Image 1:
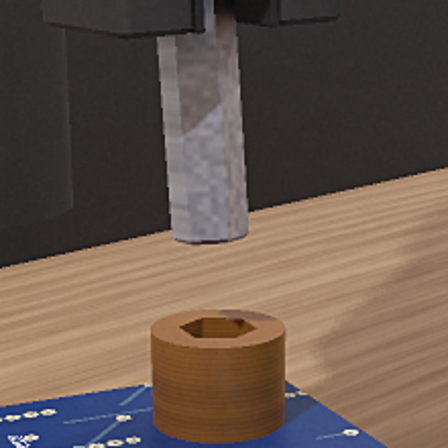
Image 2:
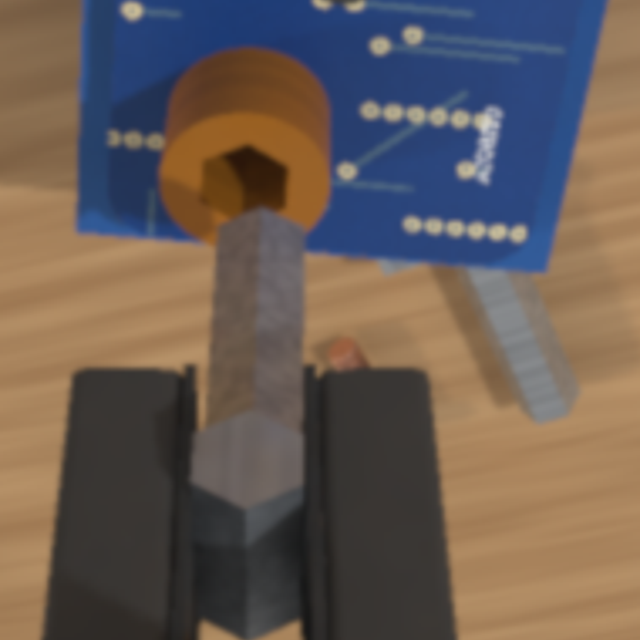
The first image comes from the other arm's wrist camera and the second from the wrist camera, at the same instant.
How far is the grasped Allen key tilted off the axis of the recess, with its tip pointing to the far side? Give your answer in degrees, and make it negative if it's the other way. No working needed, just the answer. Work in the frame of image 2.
-6
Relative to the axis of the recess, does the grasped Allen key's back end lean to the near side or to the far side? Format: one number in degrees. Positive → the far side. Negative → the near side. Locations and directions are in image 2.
+6
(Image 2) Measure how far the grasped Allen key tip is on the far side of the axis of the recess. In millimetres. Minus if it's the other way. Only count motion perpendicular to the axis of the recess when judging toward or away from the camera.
-2.2
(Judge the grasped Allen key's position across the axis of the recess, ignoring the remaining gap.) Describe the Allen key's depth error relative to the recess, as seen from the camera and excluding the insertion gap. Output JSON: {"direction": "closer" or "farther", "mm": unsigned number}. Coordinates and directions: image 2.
{"direction": "closer", "mm": 2.2}
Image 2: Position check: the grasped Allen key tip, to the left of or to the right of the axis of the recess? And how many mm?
Right, 1.8 mm
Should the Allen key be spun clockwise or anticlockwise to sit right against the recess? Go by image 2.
clockwise
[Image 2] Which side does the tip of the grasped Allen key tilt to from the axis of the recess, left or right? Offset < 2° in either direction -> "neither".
neither
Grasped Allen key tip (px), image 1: (211,240)
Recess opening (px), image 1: (218,327)
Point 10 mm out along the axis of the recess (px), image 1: (216,241)
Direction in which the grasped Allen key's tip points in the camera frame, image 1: [0.05, 0.97, 0.25]
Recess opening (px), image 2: (244,184)
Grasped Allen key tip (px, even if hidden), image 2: (261,240)
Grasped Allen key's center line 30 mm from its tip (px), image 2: (250,527)
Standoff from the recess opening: 10.9 mm
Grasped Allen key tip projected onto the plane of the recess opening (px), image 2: (265,166)
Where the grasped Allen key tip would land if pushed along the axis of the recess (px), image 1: (212,334)
